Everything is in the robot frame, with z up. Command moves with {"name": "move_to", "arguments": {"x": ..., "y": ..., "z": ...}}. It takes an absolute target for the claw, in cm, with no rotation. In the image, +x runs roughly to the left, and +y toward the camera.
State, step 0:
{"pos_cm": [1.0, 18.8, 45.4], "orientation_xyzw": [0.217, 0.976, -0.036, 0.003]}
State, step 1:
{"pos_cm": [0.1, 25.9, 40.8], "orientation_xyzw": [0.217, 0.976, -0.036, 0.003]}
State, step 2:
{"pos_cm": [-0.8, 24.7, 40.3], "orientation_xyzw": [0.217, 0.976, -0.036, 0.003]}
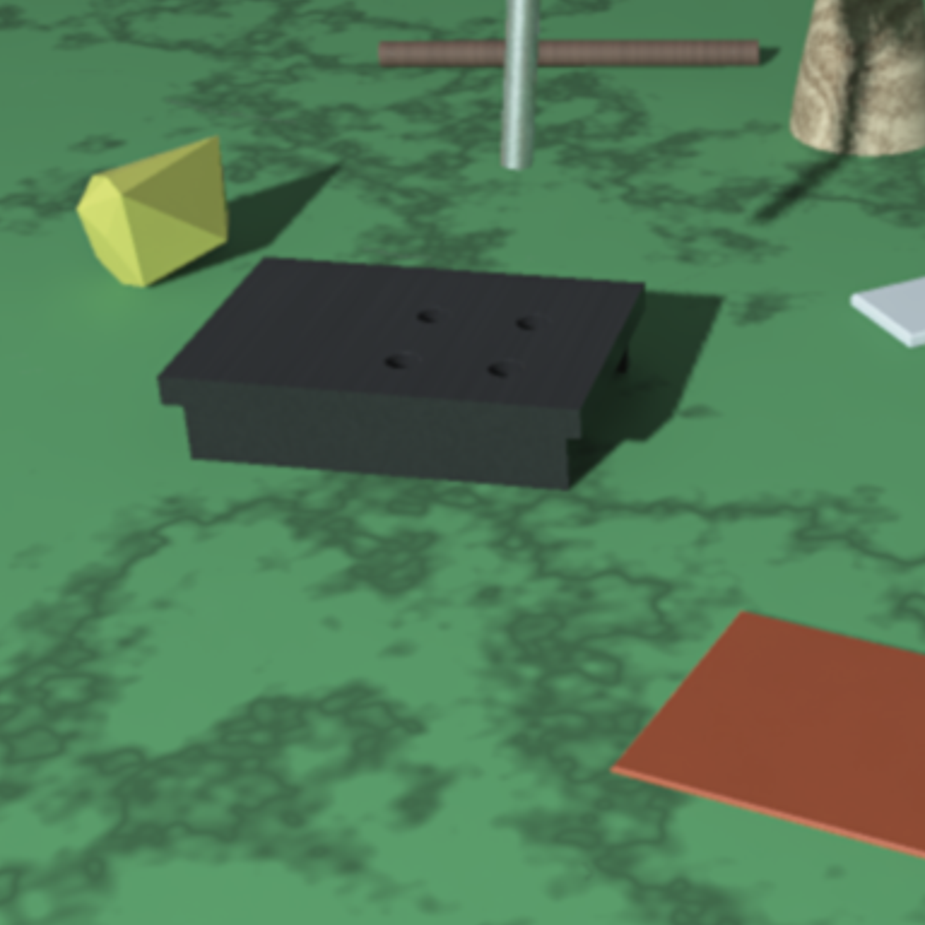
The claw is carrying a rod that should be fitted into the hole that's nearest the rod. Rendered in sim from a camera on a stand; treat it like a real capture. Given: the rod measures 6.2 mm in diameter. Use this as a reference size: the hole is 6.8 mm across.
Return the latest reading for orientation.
[0.217, 0.976, -0.036, 0.003]
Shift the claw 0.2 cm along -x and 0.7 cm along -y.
{"name": "move_to", "arguments": {"x": -1.0, "y": 24.0, "z": 40.3}}
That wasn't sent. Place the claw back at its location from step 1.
{"name": "move_to", "arguments": {"x": 0.1, "y": 25.9, "z": 40.8}}
